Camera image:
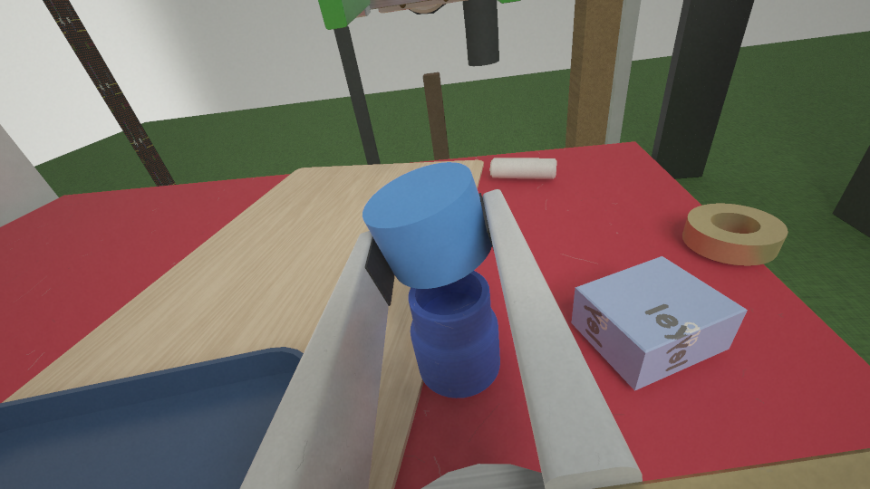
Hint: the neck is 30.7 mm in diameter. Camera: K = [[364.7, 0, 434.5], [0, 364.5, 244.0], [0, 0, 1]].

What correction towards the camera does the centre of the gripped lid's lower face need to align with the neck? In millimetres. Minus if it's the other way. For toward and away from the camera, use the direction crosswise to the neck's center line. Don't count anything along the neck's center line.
0.2
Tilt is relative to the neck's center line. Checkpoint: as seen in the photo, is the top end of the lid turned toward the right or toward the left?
left
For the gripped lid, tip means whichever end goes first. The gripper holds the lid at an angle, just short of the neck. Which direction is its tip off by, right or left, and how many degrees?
Right, 13 degrees
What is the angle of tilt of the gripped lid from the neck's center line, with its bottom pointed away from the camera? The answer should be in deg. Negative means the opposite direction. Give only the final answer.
0
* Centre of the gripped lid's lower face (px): (442, 251)
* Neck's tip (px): (448, 290)
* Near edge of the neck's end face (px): (452, 319)
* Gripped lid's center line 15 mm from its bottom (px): (426, 216)
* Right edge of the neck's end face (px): (487, 284)
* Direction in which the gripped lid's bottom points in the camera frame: [0.35, 0.76, 0.54]
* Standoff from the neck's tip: 18.0 mm
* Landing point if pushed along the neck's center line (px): (448, 290)
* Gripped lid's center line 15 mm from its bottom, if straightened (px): (436, 214)
